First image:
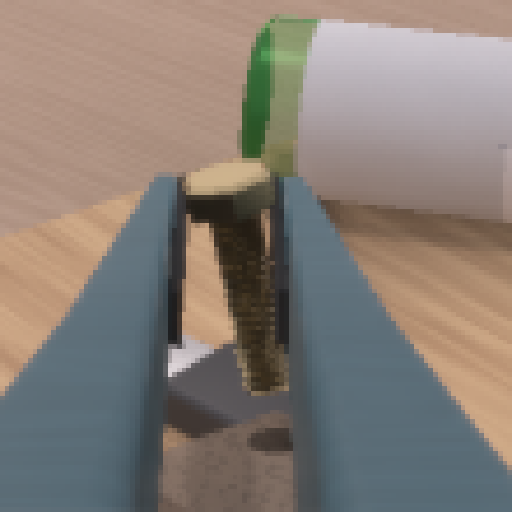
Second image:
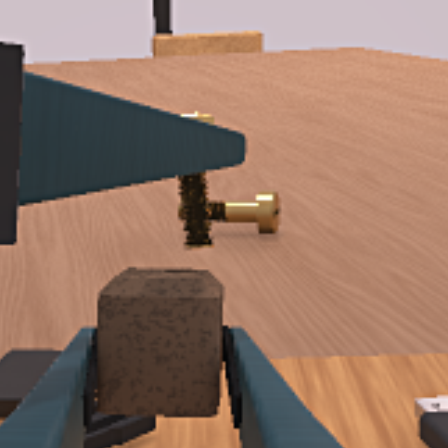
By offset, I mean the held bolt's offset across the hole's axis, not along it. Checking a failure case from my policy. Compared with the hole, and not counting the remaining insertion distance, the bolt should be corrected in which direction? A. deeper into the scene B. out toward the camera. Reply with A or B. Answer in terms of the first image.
B
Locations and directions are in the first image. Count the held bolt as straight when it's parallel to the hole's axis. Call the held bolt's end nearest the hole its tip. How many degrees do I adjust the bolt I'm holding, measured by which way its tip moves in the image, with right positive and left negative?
-9°
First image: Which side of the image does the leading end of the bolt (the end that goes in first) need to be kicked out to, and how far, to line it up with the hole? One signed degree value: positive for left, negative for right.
9°
